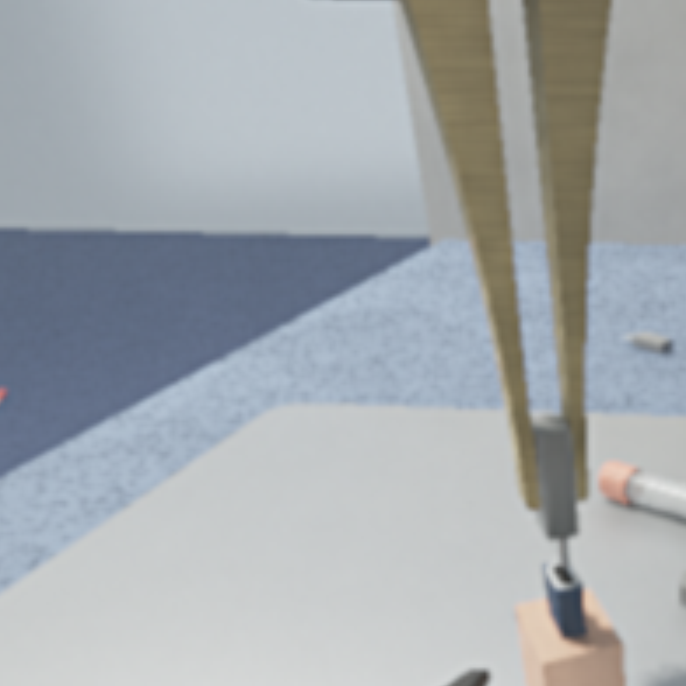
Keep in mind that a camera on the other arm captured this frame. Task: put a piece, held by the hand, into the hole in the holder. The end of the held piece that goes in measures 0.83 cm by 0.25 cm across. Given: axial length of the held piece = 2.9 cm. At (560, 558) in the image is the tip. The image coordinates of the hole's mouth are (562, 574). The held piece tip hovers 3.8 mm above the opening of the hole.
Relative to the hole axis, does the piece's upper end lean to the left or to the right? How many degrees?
0 degrees

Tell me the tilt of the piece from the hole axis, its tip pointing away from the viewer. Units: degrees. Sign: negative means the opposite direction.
0

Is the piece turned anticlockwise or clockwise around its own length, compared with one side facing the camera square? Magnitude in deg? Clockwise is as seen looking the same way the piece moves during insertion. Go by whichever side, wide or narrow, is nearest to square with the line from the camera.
Can't tell exactly from this view: probably between 8 degrees anticlockwise and 49 degrees anticlockwise. A closer look or another angle would help.

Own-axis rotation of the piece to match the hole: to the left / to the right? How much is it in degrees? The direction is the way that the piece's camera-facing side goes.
Unclear from this view: probably between 11 degrees left and 29 degrees right. A closer look or another angle would help.

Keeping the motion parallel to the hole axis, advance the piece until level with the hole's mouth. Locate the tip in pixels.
(562, 574)
